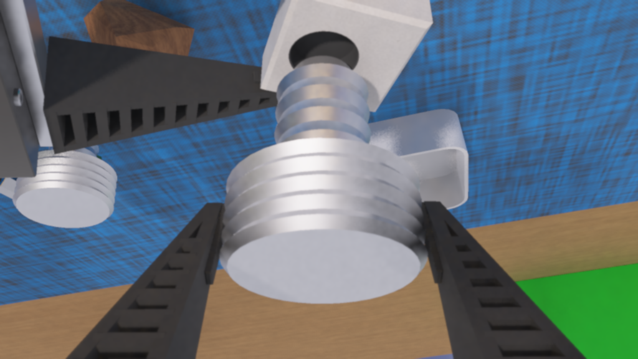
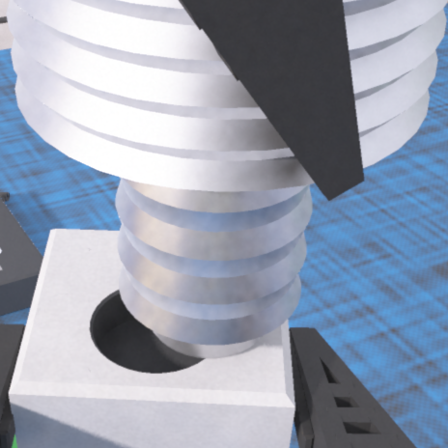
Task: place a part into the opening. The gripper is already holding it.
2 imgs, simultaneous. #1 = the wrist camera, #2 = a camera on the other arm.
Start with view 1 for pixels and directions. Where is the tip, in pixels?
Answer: [322, 76]

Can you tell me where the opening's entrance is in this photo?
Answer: [323, 57]

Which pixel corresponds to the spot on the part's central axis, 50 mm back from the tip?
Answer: [323, 217]

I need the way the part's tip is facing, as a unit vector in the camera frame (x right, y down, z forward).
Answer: [0.00, -0.85, 0.52]

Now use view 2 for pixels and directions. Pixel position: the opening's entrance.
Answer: [156, 324]

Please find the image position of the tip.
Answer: [207, 316]

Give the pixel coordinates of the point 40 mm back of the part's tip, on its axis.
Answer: [218, 95]

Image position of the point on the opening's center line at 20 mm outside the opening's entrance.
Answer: [155, 224]

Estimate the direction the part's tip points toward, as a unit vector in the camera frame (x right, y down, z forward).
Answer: [0.01, 0.78, 0.63]

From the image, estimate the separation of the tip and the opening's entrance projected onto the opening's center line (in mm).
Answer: 0.1 mm

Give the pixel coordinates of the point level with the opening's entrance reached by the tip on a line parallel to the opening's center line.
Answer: [207, 317]

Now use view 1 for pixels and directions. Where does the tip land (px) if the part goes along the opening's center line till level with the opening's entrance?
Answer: [322, 76]

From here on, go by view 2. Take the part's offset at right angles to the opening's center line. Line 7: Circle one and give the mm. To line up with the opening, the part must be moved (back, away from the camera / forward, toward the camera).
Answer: Forward, toward the camera, 2.0 mm

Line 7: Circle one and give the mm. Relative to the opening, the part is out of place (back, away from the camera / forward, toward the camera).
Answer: Back, away from the camera, 2.0 mm

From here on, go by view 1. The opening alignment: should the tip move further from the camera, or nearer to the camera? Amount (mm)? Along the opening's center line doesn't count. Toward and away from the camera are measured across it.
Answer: Nearer, 8.5 mm
